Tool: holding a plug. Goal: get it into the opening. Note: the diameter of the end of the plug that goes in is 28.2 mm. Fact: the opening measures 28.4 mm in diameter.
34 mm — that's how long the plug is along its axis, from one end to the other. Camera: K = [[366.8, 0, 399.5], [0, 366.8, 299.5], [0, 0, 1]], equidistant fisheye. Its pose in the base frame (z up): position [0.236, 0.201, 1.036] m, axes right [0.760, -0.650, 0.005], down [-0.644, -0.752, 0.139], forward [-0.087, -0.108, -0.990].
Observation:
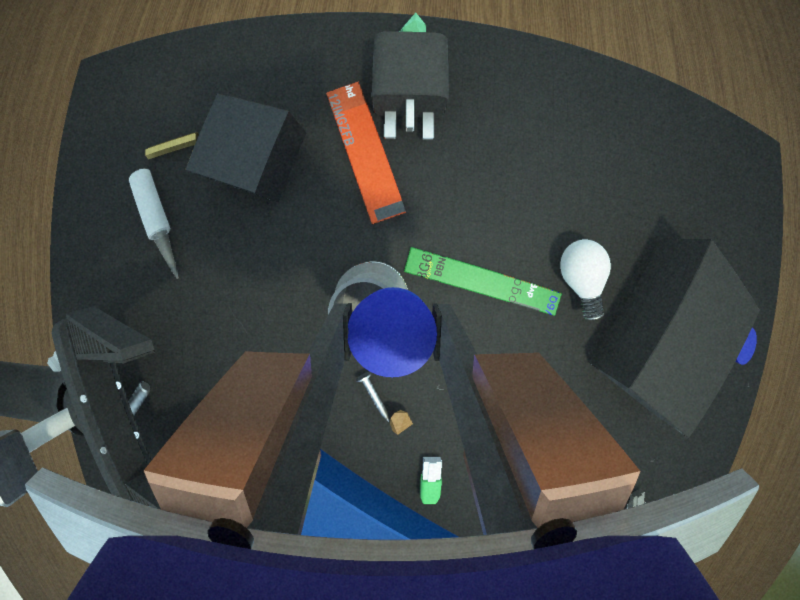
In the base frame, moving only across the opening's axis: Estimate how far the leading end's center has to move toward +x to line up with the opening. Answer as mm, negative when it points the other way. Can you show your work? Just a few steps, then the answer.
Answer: Move to the right ≈ -13.6 mm, along [0.76, -0.65, 0.00]
Move toward the bottom of the picture ≈ 0.1 mm, along [-0.65, -0.76, 0.00]
x: -13.6 × 0.76 + 0.1 × -0.65 = -10.4 mm
=> -10.4
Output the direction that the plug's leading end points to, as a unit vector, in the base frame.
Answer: [0.01, -0.02, -1.00]
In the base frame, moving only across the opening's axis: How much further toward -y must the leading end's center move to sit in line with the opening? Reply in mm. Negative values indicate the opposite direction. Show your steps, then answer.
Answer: Move to the right ≈ -13.6 mm, along [0.76, -0.65, 0.00]
Move toward the bottom of the picture ≈ 0.1 mm, along [-0.65, -0.76, 0.00]
y: -13.6 × -0.65 + 0.1 × -0.76 = 8.8 mm
=> -8.8
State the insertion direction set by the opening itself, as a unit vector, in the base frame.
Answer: [0.00, 0.00, -1.00]
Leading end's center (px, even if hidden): [394, 316]
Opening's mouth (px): [363, 314]
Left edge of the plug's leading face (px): [365, 316]
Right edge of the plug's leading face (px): [423, 316]
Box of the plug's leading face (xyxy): [366, 287, 423, 344]
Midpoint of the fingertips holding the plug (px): [392, 324]
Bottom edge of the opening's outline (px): [364, 345]
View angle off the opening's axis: 12°
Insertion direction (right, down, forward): [0.00, -0.14, 0.99]
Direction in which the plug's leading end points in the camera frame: [0.01, -0.13, 0.99]
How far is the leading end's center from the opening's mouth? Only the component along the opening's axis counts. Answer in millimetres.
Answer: Hard to tell when looking along the axis: roughly 0 to 8 mm. A side view would settle it.
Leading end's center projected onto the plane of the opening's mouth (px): [394, 314]
